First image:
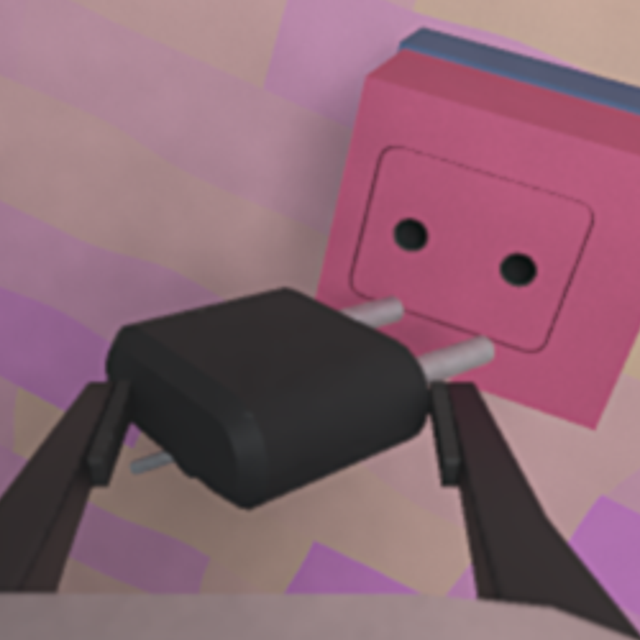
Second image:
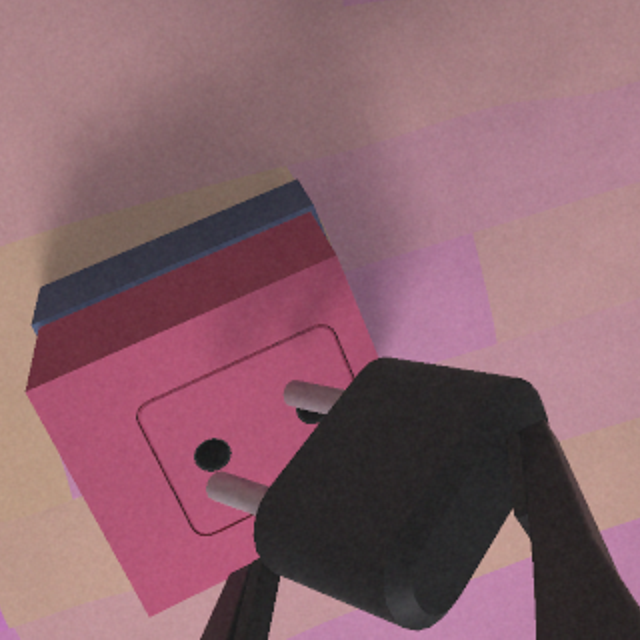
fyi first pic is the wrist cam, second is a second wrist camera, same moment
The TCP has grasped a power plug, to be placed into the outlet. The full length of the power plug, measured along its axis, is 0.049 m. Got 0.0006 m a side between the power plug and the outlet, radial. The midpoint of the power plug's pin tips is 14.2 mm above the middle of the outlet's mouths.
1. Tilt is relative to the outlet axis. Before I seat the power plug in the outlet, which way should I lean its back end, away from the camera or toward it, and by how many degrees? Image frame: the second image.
Away from the camera, by 7.0 degrees.
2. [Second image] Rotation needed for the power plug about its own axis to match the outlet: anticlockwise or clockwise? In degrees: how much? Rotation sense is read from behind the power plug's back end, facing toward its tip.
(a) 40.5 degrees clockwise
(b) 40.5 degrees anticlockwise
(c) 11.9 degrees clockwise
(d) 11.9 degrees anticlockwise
c
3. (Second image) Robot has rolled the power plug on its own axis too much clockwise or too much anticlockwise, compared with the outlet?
anticlockwise
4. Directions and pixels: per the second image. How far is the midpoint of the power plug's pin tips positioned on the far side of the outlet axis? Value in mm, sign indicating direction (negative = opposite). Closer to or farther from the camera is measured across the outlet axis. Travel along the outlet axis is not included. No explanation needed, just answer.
-7.3
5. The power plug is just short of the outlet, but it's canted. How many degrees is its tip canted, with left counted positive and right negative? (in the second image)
+31.5°
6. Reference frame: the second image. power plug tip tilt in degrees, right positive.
-31.5
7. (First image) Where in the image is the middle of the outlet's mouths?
[463, 252]
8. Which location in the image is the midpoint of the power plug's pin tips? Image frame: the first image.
[438, 327]
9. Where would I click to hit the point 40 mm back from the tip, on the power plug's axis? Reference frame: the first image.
[228, 395]
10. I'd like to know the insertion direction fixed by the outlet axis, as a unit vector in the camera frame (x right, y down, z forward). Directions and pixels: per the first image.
[0.30, -0.40, 0.87]
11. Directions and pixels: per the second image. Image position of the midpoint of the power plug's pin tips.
[255, 437]
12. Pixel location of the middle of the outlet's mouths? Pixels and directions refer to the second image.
[263, 431]
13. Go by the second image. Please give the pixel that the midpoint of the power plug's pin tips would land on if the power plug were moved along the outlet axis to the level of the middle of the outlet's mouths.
[246, 397]
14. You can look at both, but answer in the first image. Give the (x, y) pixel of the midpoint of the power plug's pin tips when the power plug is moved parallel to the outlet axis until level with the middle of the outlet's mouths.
[453, 290]
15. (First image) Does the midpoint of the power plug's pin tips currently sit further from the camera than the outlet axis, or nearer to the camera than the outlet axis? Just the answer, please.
Further
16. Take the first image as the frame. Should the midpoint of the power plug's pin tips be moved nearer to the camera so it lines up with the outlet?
Yes
